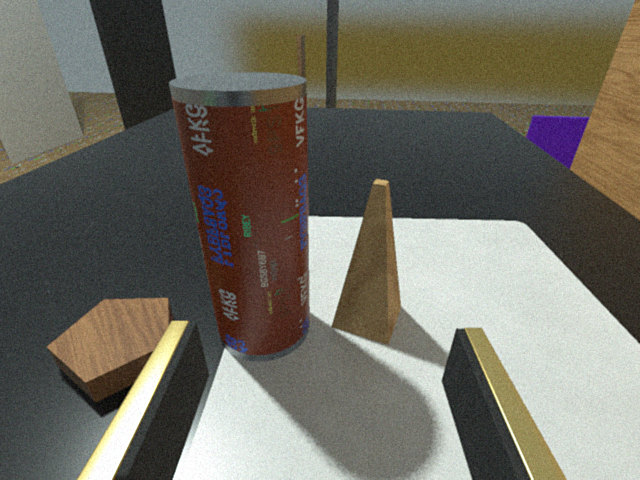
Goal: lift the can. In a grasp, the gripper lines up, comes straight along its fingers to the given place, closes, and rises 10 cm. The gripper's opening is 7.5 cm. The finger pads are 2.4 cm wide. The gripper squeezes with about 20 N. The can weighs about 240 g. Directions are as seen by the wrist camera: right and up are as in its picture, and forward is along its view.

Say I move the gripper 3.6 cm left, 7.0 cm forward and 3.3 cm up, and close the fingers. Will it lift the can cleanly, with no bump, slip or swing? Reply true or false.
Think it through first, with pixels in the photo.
Open fingertips: (177, 241) and (325, 243)
Their height above the table: 5.9 cm
Way in: clear.
The fingers overlap it by 2.5 cm from their tips.
Width at the pads: 5.2 cm
Once gripped, the pads press on it about 5° from head-on.
Weight: about 240 g
Center of mass: (255, 227)
The pads can hold that.
Answer: true

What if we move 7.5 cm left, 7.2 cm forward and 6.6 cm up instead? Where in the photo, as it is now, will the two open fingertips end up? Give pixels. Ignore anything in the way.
(102, 177) and (248, 179)

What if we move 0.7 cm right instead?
(227, 349) and (471, 355)

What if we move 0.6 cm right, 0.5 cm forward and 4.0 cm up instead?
(227, 219) and (461, 223)
